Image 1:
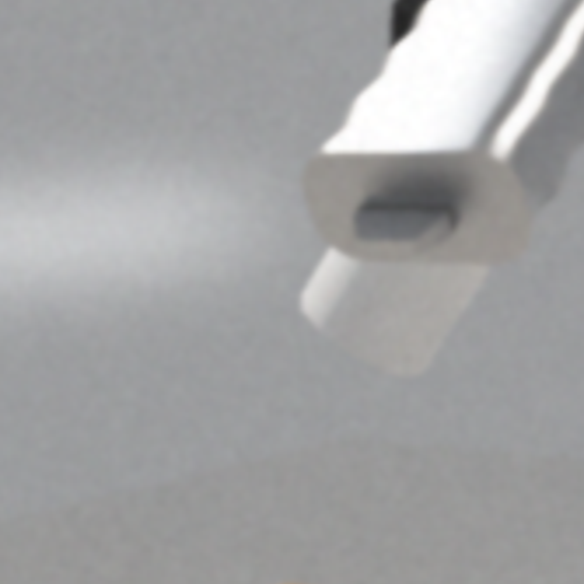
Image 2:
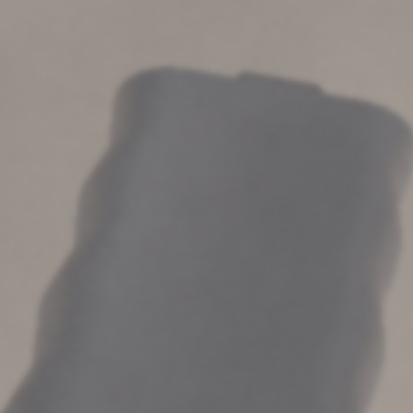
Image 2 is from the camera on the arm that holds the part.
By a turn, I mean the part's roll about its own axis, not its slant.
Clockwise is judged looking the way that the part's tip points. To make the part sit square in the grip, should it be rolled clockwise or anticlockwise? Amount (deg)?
Anticlockwise, 17°
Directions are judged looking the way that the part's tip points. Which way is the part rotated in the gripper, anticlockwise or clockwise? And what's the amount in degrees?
Clockwise, 17°
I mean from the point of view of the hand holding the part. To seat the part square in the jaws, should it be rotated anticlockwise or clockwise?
Anticlockwise
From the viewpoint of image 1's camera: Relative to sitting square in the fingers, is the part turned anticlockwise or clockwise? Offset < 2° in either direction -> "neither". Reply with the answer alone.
Anticlockwise
